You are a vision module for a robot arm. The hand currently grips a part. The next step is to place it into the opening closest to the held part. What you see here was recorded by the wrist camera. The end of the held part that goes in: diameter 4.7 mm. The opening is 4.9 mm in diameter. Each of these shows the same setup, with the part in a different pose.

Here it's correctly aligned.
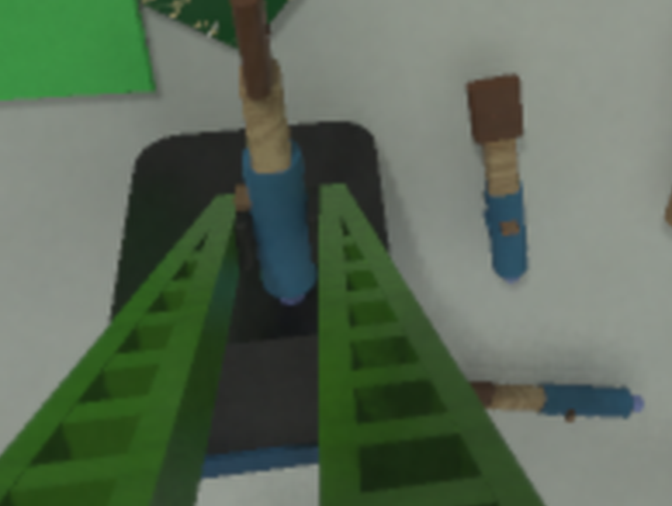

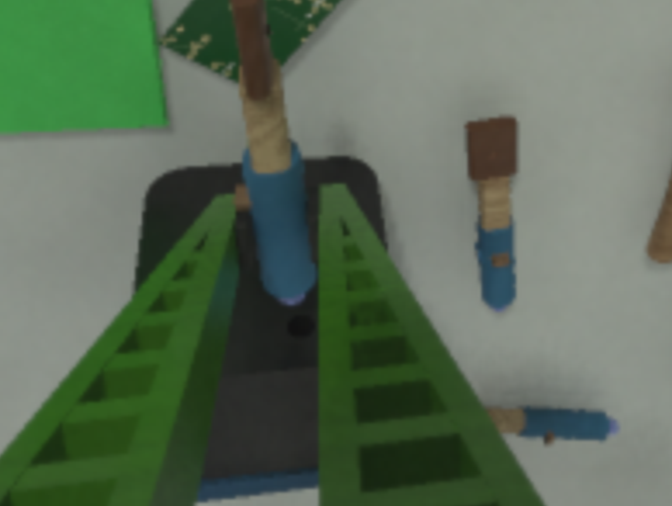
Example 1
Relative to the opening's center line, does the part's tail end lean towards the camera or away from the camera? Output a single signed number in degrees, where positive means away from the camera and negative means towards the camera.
0
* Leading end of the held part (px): [292, 293]
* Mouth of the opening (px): [301, 326]
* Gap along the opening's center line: 11 mm

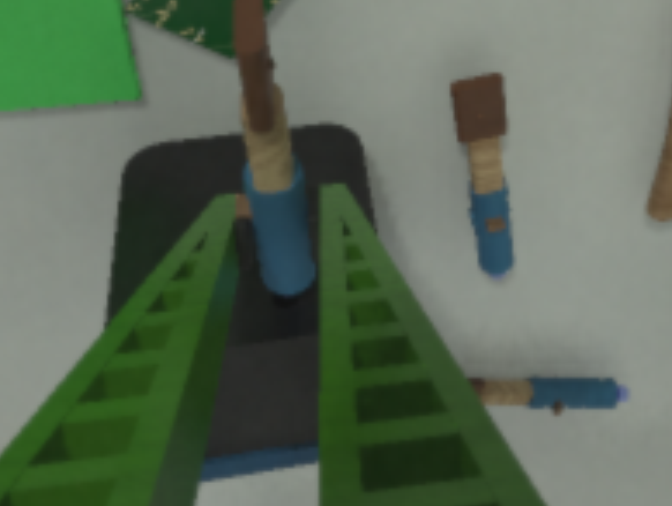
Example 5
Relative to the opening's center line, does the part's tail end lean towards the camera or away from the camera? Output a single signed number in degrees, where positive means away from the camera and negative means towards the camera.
-8
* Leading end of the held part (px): [291, 284]
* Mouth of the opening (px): [285, 296]
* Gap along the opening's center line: 1 mm

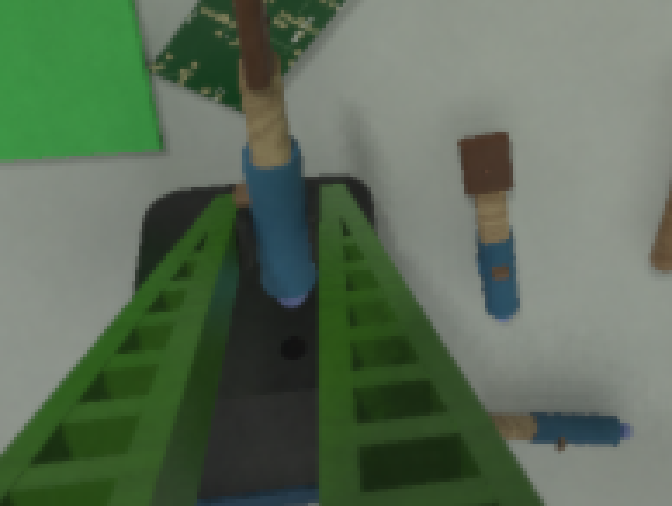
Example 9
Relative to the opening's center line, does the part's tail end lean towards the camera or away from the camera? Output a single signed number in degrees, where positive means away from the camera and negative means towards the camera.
2
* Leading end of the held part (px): [292, 296]
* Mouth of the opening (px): [293, 348]
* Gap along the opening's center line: 16 mm

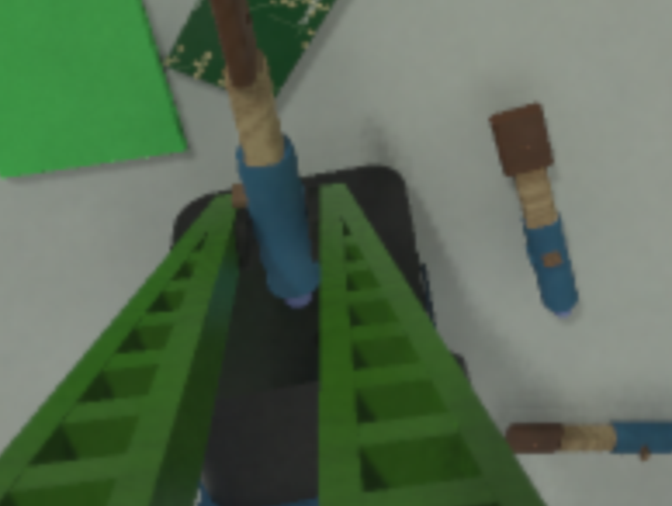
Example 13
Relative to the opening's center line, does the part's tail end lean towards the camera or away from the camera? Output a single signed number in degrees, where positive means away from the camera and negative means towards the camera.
-2
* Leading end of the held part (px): [298, 296]
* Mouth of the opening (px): [328, 336]
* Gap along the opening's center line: 8 mm

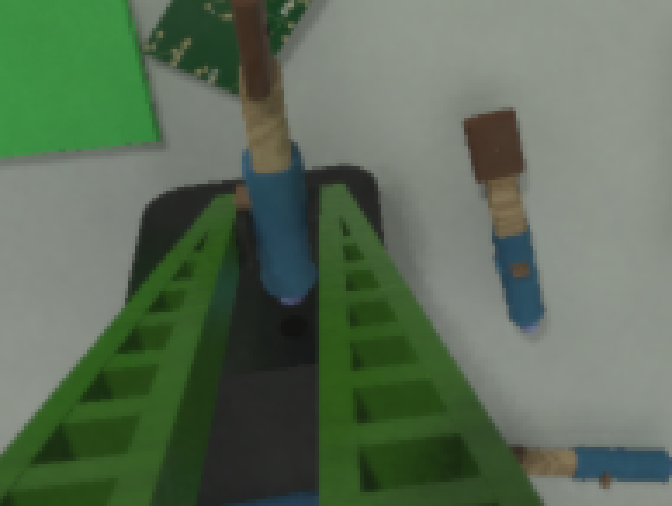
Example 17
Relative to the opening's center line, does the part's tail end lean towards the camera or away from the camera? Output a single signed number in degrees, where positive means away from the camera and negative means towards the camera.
-8
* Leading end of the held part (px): [292, 293]
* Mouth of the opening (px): [293, 326]
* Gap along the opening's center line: 5 mm
